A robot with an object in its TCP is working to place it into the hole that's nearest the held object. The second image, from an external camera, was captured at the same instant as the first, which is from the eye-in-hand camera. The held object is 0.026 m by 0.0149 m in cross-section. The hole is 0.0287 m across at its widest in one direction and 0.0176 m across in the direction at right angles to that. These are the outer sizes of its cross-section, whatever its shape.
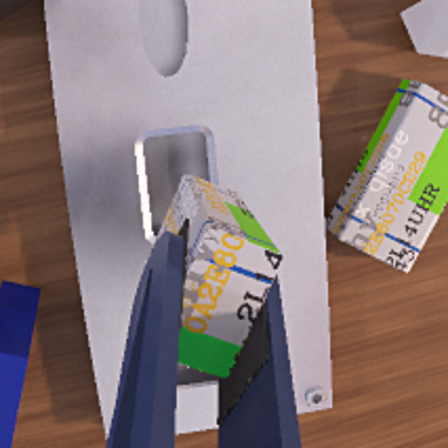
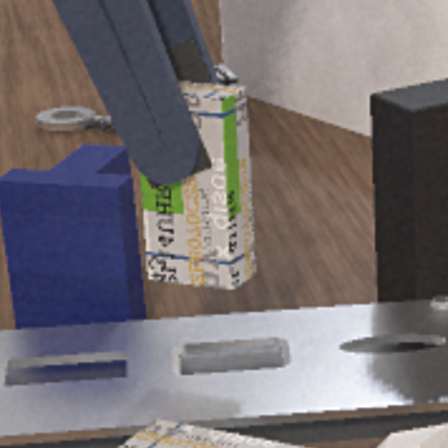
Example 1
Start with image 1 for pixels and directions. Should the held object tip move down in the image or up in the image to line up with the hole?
Up
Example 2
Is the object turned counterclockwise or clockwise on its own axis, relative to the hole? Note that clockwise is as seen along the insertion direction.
Clockwise
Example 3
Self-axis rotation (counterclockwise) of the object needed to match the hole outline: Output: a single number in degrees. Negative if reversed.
29
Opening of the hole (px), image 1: (179, 186)
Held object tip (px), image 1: (191, 232)
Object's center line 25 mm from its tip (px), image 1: (202, 262)
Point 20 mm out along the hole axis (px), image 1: (188, 203)
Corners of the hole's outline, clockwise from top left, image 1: (141, 138), (206, 131), (215, 232), (153, 240)
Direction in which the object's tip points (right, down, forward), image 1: [-0.16, -0.23, 0.96]
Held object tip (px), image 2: (202, 276)
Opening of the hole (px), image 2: (231, 355)
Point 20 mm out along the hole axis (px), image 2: (225, 288)
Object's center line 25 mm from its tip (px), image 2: (196, 187)
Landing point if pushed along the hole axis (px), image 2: (208, 357)
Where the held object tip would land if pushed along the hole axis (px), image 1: (180, 208)
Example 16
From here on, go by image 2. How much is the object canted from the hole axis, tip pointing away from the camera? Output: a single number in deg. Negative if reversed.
-2
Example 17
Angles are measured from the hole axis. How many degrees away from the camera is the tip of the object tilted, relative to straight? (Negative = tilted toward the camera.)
-2°
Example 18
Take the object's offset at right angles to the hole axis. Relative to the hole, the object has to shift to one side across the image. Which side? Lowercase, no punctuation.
right
